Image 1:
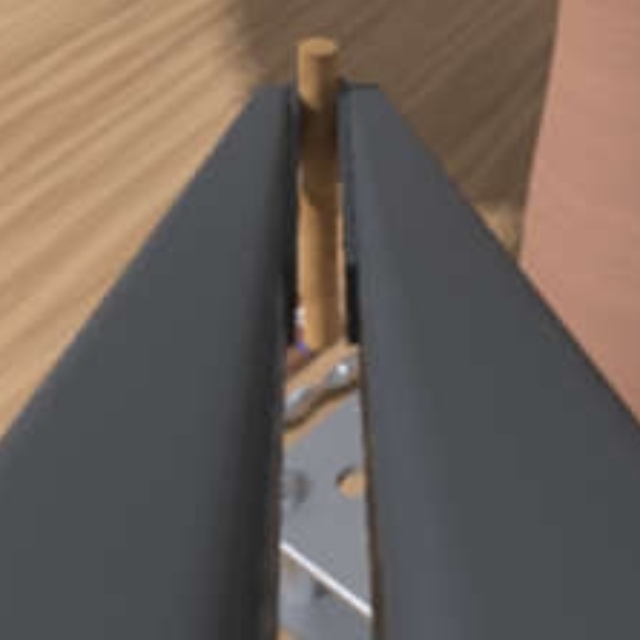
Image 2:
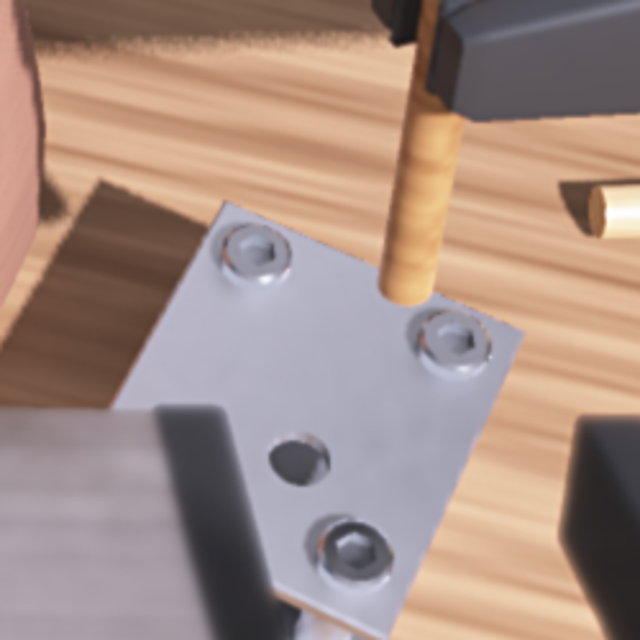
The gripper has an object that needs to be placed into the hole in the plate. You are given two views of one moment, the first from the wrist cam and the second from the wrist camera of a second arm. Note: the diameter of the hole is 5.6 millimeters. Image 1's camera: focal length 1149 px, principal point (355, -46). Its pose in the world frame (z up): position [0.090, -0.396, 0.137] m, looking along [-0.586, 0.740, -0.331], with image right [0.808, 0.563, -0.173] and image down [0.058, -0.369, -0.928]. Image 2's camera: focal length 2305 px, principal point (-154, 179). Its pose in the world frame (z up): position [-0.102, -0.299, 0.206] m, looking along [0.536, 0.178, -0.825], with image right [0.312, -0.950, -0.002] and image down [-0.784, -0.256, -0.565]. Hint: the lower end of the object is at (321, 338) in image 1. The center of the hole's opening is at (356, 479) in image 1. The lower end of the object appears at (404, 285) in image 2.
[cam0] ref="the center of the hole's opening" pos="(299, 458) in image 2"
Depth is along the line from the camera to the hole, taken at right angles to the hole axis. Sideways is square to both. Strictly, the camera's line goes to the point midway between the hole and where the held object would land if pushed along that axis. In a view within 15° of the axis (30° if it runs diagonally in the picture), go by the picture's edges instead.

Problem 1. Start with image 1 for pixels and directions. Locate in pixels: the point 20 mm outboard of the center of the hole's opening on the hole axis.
(329, 359)
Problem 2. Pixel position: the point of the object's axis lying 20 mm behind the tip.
(319, 197)
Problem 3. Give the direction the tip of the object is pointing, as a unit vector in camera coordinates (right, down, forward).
[0.00, 0.94, 0.33]
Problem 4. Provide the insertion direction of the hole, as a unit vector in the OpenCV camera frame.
[0.17, 0.93, 0.33]
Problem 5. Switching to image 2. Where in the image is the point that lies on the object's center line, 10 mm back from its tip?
(419, 201)
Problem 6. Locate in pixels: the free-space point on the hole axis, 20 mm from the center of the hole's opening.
(338, 347)
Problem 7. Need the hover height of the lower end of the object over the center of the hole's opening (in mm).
27
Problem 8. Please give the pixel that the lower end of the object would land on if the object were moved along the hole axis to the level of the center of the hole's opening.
(346, 441)
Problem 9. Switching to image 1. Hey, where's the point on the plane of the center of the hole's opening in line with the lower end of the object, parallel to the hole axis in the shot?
(359, 506)
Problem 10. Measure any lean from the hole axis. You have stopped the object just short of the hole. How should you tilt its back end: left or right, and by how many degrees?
Left, 9.8°
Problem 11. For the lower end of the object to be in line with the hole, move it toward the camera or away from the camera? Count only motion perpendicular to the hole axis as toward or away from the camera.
Away
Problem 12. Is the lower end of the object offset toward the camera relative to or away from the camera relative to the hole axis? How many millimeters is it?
5 mm toward
